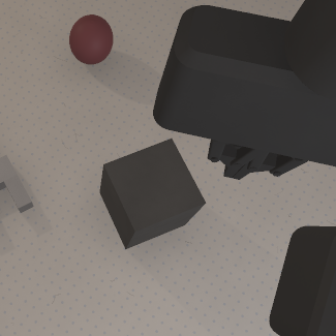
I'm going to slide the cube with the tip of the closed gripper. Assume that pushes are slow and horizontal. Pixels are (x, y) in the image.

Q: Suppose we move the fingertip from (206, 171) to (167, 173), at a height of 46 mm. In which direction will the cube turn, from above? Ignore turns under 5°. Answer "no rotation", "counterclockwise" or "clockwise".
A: counterclockwise
